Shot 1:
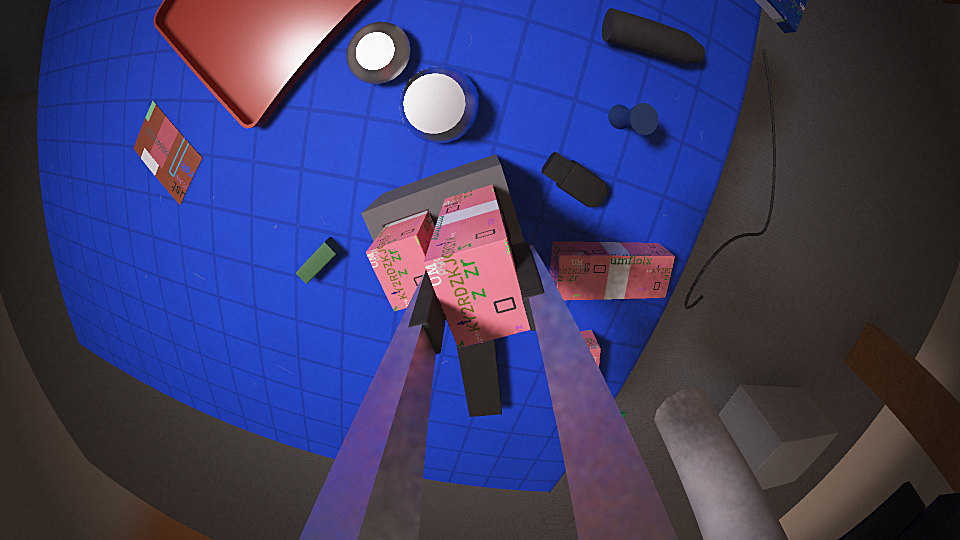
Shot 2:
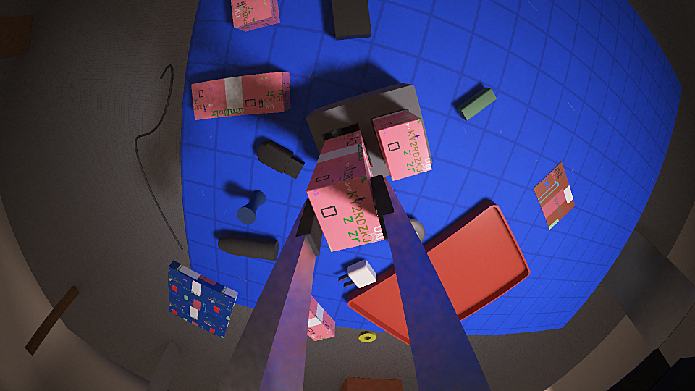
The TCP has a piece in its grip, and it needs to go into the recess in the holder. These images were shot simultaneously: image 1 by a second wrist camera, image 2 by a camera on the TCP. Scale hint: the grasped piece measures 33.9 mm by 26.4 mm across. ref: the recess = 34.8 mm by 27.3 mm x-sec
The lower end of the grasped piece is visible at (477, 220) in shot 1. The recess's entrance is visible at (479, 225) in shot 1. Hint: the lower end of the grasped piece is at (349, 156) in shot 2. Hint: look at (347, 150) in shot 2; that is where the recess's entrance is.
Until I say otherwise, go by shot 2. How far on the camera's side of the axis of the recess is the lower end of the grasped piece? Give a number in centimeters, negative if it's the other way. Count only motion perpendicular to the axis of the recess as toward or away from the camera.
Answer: -0.36

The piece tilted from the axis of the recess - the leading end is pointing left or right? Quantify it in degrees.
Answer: 0.5° right

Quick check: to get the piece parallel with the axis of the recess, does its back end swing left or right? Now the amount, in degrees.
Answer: 0.5° right

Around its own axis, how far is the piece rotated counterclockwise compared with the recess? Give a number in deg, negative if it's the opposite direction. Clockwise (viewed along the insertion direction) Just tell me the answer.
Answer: -1.6

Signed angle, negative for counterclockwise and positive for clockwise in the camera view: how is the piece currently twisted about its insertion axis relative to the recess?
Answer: 1.6°

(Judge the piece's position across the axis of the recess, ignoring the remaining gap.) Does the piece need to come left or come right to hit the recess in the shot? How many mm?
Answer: Left, 1.4 mm
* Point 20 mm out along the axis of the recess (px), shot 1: (480, 237)
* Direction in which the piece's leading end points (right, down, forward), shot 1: [-0.02, -0.41, 0.91]
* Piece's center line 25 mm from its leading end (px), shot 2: (348, 167)
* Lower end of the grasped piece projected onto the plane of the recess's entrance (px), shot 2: (349, 155)
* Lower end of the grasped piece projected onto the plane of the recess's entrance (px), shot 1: (477, 219)

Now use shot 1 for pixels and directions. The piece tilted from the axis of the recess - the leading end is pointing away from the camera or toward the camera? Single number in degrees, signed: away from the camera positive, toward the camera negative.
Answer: +0.6
